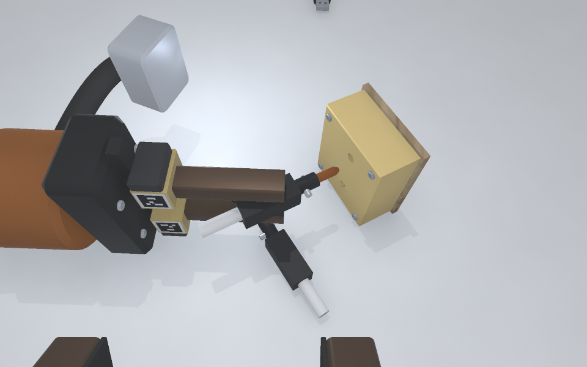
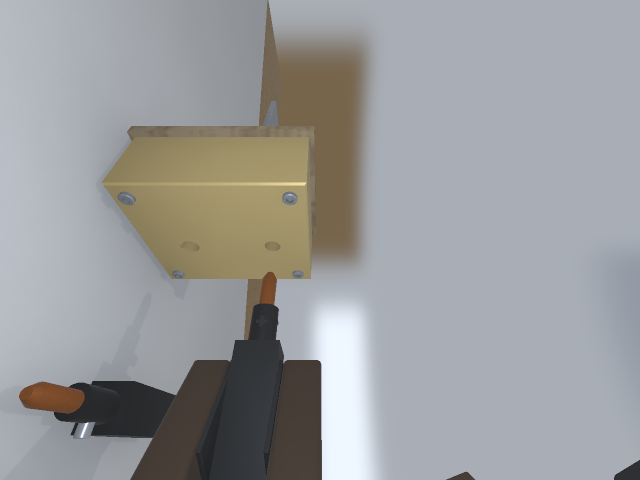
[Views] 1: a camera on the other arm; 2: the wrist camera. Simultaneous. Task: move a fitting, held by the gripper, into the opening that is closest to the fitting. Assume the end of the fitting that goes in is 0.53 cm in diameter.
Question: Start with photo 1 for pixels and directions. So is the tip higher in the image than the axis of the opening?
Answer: No

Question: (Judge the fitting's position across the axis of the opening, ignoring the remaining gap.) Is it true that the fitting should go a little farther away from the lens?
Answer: Yes

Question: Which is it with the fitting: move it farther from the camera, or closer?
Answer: Move it farther from the camera, 1 mm.
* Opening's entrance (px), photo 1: [350, 157]
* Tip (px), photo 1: [338, 169]
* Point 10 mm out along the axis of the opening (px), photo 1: [335, 164]
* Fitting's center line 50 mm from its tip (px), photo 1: [257, 205]
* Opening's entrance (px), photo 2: [272, 246]
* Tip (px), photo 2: [270, 273]
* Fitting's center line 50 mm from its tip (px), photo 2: [249, 434]
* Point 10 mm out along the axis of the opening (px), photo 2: [269, 268]
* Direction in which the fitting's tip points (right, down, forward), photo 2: [0.00, -0.77, 0.64]
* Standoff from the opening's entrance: 10 mm
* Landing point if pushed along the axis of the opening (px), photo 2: [273, 251]
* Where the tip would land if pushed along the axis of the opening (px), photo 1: [353, 162]

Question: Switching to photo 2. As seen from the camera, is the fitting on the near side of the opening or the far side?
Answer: far

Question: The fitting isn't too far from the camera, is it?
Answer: Yes, it is.
